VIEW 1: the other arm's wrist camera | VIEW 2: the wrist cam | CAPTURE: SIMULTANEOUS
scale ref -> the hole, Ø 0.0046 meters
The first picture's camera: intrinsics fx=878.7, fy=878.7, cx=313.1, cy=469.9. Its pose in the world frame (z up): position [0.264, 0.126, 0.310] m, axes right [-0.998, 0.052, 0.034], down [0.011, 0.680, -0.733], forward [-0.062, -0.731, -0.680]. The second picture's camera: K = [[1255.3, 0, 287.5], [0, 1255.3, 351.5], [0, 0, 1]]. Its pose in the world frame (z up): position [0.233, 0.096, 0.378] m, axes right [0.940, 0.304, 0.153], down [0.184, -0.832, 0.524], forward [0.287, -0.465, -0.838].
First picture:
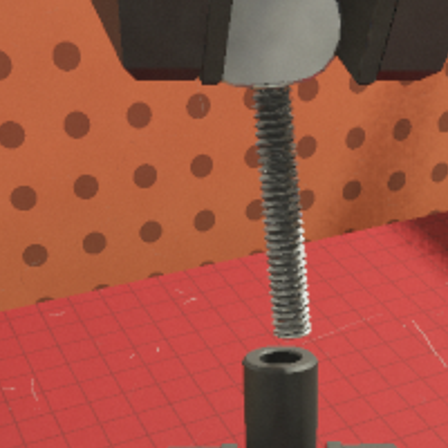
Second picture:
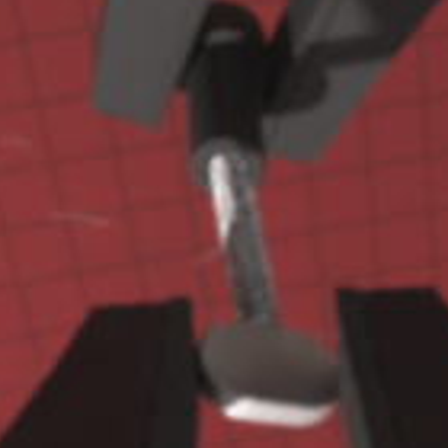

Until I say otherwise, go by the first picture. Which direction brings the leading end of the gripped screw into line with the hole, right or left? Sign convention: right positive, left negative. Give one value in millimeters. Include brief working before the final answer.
Tip at (292, 333), hole at (280, 356)
Gap along the axis ≈ 3.7 mm
Pushed straight in, it lands at (292, 367)
Its miss has a component of 12.4 px right
Scale that way ≈ 9.34 px/mm
Offset = 12.4 / 9.34 = 1.3 mm
=> -1.3
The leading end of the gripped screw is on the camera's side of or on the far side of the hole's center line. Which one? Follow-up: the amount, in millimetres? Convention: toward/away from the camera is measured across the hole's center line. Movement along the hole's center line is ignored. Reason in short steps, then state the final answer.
The first picture: tip at (292, 333), hole at (280, 356)
The second picture: tip at (228, 166), hole at (228, 170)
Let g be the gap along the axis, d the offset away from the first picture's camera, and s the offset to the right in the first picture
s ≈ 1.3 mm
In the first picture it looks 2.4 mm out along the axis: 0.94 g + 0.33 d = 2.4
In the second picture it looks -0.4 mm out along the axis: 0.64 g + 0.71 d - 0.29 s = -0.4
Solving: g = 3.8 mm, d = -3.4 mm
=> 3.4 mm to the camera's side
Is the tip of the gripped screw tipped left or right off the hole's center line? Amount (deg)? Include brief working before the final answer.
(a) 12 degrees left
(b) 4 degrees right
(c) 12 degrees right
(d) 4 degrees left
Tip at (292, 333)
30 mm back along its center line: (264, 6)
If it were straight, that would be at (288, 5)
The difference has a component of 23.9 px left
At about 11.4 px/mm, that's 23.9 / 11.4 = 2.1 mm
Its rear end leans asin(2.1 / 30) = 4° that way, so its tip points right
=> b
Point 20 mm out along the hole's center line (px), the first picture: (276, 163)
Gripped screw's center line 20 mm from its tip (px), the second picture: (254, 304)
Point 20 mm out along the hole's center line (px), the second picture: (238, 303)
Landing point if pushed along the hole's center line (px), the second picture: (226, 143)
